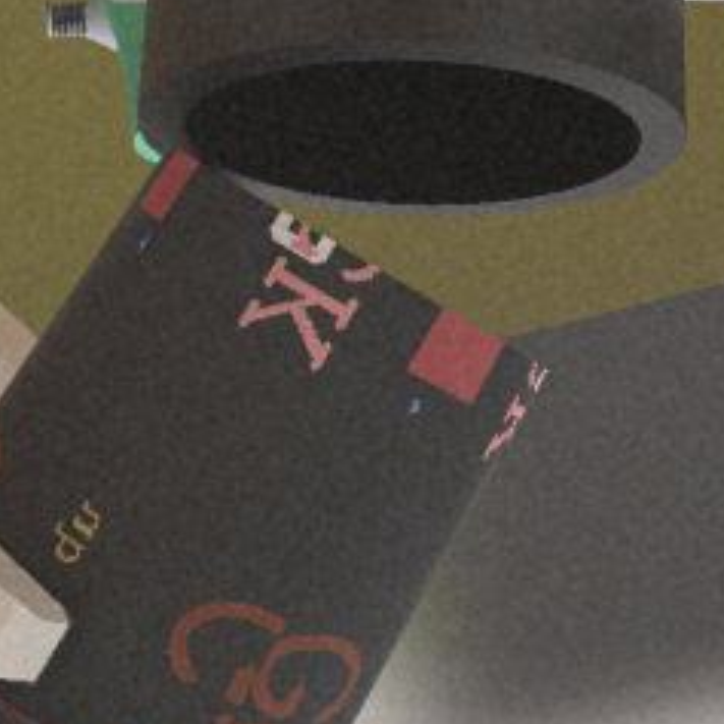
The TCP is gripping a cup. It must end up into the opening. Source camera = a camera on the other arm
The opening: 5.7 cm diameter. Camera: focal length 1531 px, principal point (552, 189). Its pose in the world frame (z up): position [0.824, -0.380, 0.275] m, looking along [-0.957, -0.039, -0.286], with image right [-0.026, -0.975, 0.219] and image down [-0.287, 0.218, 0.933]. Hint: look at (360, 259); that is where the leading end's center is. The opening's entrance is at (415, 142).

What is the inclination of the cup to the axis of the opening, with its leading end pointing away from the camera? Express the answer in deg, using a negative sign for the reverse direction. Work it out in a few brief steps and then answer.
If it were straight, the cup would be seen about 76° from end-on
It's seen about 90° from end-on
Its rear end leans 90 - 76 = 14° away from the camera, so its leading end points towards the camera
Answer: -14

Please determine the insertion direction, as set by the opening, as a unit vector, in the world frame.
[0.00, -0.22, -0.98]

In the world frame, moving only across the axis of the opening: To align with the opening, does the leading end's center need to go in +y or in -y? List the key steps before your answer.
Move right ≈ 6.4 mm, along [-0.14, -0.97, 0.22]
Move away from the camera ≈ -3.5 mm, along [-0.99, 0.13, -0.03]
y: 6.4 × -0.97 + -3.5 × 0.13 = -6.7 mm
Answer: -y

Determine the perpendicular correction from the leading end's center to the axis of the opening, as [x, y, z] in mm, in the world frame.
[2.6, -6.7, 1.5]

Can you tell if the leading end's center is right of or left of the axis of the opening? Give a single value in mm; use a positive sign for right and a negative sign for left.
-6.4

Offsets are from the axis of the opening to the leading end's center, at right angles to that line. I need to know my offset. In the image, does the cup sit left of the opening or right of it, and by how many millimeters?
Left of it, 6.4 mm

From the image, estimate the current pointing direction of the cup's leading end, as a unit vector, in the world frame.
[0.13, -0.69, -0.72]

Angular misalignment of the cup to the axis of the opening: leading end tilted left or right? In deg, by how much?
Right, 29 degrees

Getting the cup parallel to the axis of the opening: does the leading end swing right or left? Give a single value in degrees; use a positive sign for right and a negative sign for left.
-29

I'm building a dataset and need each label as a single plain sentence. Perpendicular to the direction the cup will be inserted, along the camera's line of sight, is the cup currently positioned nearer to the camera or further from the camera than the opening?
It is positioned further from the camera.

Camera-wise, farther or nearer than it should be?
Farther
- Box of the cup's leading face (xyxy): [170, 145, 546, 369]
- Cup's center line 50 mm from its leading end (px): (145, 612)
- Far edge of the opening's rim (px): (410, 205)
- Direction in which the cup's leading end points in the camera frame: [0.51, -0.85, 0.11]
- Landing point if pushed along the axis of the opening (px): (364, 149)
